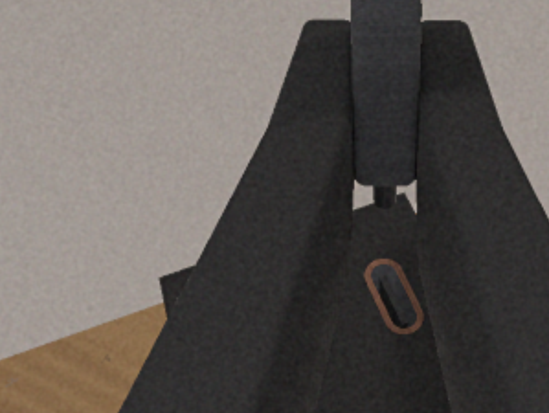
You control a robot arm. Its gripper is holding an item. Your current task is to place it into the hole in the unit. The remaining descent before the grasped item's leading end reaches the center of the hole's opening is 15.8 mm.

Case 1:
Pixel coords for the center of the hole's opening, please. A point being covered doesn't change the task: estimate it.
[393, 295]

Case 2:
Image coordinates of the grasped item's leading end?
[385, 178]

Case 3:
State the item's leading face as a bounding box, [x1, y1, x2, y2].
[373, 148, 396, 209]

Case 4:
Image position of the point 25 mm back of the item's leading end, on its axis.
[386, 22]

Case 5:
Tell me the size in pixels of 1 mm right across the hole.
8.8

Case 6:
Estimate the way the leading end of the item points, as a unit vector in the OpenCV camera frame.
[-0.02, 0.72, 0.70]

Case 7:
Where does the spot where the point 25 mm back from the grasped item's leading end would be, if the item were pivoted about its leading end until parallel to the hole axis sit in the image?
[386, 22]

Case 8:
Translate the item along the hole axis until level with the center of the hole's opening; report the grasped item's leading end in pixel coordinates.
[384, 259]

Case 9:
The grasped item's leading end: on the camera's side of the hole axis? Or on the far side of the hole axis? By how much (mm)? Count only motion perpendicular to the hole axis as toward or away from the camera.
far side, 4.8 mm

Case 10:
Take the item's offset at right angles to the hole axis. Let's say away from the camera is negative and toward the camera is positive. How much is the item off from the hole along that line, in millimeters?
-4.8 mm

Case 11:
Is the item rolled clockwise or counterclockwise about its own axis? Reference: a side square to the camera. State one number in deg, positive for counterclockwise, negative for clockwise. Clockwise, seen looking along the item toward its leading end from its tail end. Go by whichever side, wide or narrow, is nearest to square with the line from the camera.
0

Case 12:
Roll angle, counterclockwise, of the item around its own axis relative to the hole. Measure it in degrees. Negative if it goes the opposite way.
-23

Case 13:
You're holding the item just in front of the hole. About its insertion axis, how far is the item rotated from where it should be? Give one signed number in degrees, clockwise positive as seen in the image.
+23°

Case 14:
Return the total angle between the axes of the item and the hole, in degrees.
0°
